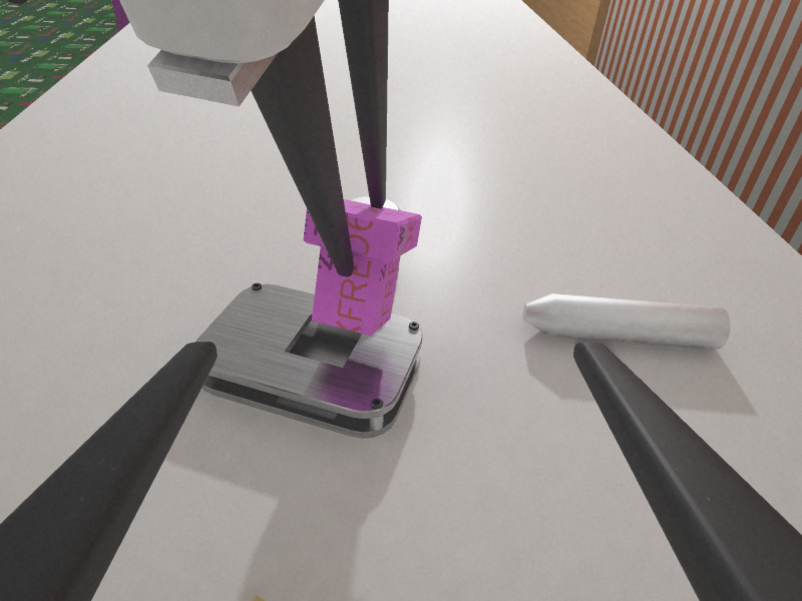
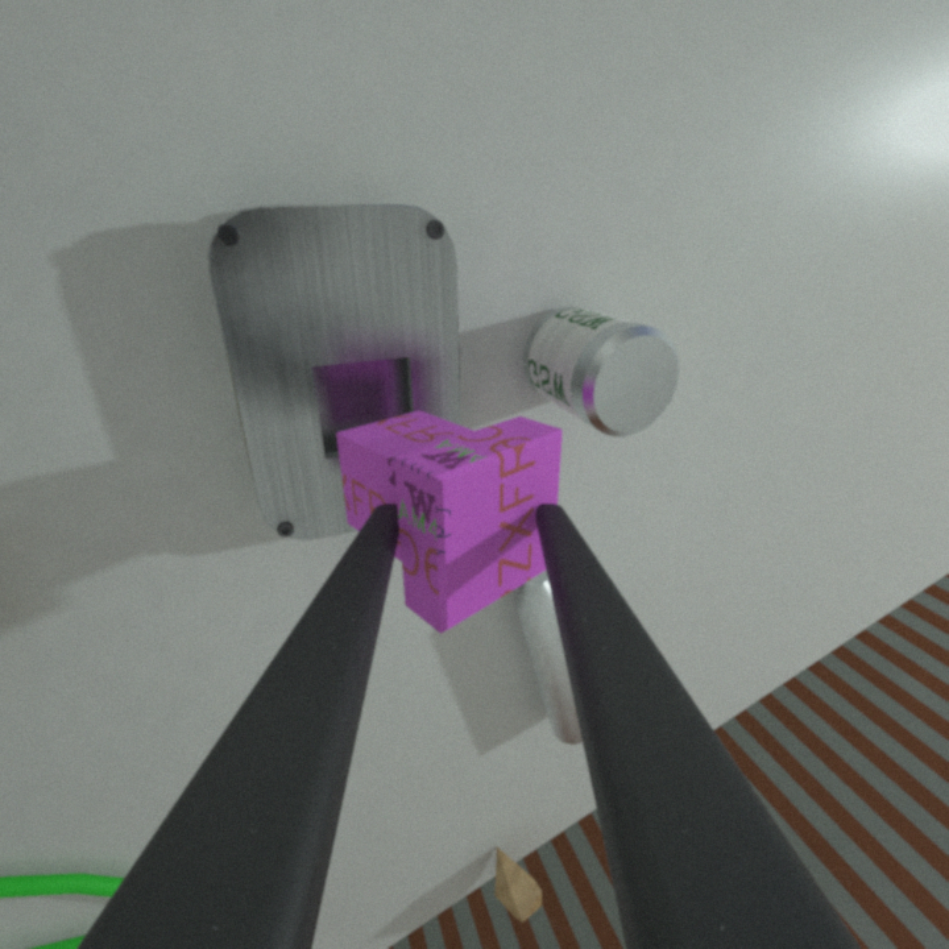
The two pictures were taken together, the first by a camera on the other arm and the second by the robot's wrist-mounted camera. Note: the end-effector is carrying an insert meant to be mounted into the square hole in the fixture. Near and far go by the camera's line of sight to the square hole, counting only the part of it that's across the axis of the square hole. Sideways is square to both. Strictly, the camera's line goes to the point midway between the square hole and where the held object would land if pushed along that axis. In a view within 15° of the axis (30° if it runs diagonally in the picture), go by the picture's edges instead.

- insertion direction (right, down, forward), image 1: [-0.05, 0.78, 0.62]
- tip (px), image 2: (384, 465)

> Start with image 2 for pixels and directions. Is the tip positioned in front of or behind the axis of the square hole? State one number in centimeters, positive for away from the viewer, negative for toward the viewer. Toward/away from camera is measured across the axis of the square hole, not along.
1.05
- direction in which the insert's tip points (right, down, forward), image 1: [-0.15, 0.94, 0.29]
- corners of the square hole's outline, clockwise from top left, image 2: (311, 366), (410, 356), (415, 445), (325, 458)
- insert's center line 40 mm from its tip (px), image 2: (498, 525)
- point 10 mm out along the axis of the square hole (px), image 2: (374, 420)
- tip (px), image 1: (352, 319)
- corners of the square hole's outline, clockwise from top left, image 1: (310, 314), (365, 328), (342, 367), (283, 351)
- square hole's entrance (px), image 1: (325, 339)

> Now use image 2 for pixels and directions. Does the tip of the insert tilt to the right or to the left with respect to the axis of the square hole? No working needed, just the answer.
left

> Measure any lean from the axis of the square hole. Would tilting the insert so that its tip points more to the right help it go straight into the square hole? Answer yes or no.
yes
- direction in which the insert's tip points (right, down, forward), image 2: [-0.67, -0.30, 0.68]
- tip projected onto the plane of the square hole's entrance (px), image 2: (374, 447)
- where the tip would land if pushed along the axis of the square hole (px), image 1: (352, 344)
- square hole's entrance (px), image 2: (367, 408)
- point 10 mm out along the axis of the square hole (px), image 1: (325, 320)

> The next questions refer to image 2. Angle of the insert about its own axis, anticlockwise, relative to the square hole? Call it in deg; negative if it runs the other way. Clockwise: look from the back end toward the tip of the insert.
-1
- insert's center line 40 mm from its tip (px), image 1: (367, 216)

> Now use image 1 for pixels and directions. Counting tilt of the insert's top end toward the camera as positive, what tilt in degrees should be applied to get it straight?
21°

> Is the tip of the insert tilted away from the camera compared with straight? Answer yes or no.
no
